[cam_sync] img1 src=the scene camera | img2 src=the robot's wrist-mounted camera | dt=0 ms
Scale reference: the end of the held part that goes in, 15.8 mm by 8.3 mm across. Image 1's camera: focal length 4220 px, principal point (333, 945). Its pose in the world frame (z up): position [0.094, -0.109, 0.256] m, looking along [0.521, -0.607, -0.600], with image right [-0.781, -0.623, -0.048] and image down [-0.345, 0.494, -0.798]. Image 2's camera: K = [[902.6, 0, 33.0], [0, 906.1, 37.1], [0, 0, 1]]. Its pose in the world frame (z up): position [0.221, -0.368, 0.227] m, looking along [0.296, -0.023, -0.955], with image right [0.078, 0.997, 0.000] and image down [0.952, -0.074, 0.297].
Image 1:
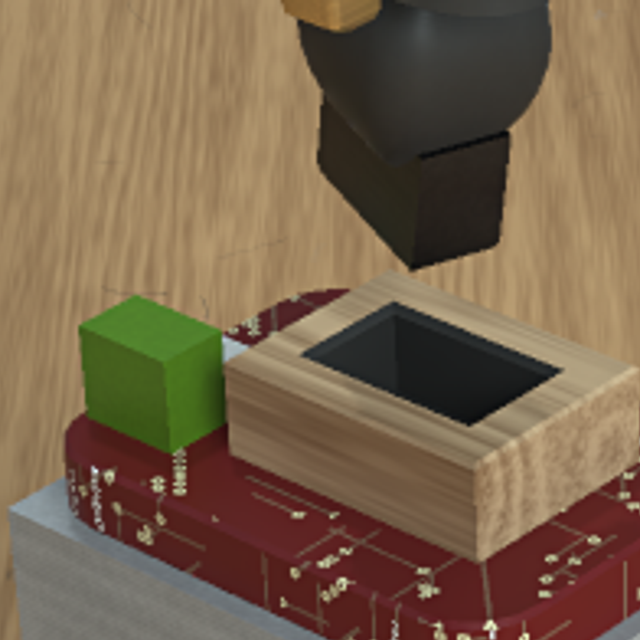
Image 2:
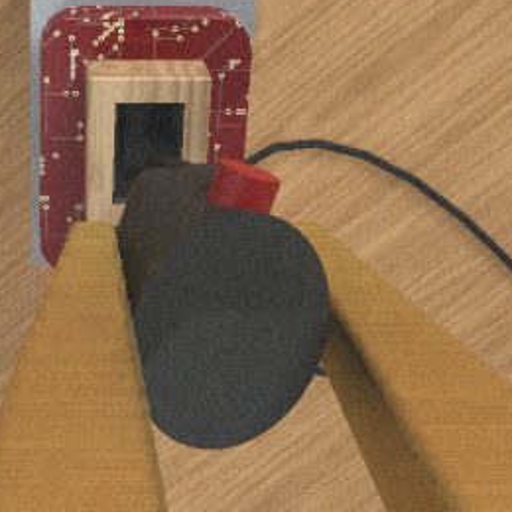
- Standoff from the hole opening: 13.4 mm
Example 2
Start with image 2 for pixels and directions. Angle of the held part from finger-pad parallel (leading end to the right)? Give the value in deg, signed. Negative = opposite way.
-2
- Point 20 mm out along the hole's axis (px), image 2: (163, 209)
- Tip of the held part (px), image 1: (406, 209)
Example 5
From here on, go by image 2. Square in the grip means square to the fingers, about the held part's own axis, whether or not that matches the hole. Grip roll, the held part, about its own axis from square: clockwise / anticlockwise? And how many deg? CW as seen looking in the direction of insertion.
Clockwise, 17 degrees
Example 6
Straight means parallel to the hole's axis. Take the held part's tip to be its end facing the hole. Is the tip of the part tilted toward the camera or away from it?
away
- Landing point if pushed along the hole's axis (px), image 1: (412, 354)
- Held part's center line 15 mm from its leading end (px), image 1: (421, 54)
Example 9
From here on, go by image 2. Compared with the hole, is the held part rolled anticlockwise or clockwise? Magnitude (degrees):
Clockwise, 18 degrees
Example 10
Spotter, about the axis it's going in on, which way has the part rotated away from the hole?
Clockwise
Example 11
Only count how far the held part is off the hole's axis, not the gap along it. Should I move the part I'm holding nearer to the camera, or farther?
I should move it nearer.
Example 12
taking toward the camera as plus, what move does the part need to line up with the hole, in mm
+2.0 mm
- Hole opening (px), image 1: (430, 362)
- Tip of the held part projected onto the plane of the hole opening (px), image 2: (147, 165)
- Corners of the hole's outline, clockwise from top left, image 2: (119, 106), (180, 106), (175, 200), (116, 200)
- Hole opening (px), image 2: (148, 154)
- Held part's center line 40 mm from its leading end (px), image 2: (213, 303)
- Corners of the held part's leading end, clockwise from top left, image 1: (320, 172), (402, 149), (494, 247), (410, 271)
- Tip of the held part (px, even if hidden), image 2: (157, 201)
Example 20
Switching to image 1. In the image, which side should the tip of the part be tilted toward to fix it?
Right
